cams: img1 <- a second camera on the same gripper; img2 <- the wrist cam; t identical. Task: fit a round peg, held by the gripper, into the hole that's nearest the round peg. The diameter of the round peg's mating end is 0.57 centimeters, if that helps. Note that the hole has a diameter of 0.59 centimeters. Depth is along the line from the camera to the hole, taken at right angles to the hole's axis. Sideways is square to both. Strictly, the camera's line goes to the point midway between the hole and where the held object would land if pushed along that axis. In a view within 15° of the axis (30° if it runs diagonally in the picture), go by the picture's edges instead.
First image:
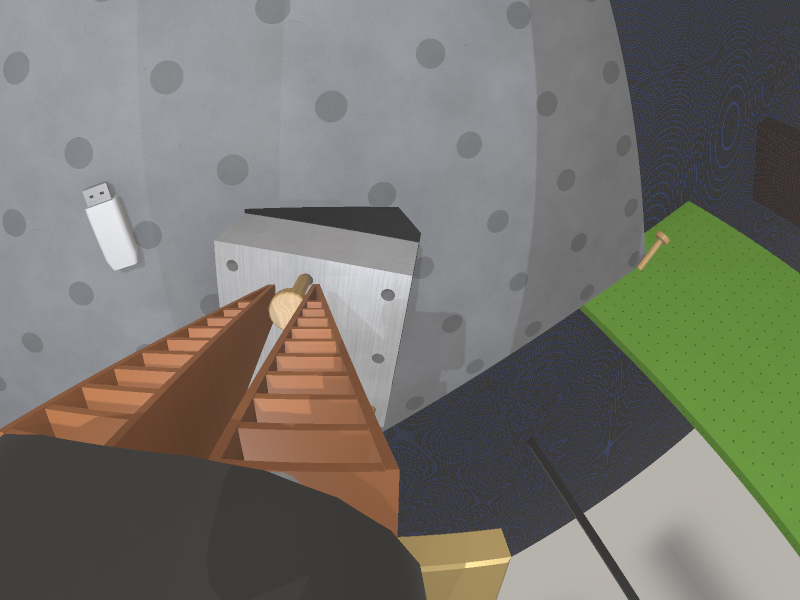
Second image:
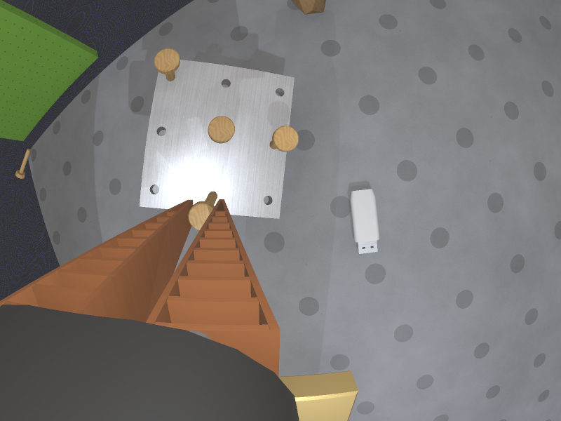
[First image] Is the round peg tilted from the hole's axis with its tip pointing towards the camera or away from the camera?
Away

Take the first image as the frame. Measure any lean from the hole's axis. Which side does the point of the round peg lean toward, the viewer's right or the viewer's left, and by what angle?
The viewer's left, 1.8°

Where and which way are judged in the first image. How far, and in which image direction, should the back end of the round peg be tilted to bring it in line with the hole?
1.8° to the left
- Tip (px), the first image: [303, 280]
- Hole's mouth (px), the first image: [306, 279]
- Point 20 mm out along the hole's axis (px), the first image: [291, 304]
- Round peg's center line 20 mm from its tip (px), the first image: [296, 295]
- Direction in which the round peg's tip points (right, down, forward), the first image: [-0.08, -0.32, 0.94]
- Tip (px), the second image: [212, 195]
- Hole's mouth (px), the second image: [211, 194]
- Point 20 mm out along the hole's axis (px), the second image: [213, 195]
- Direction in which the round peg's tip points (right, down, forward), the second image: [-0.08, -0.32, 0.94]
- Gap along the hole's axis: 1.9 mm
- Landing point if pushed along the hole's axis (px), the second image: [212, 195]
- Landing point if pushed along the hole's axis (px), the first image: [305, 278]
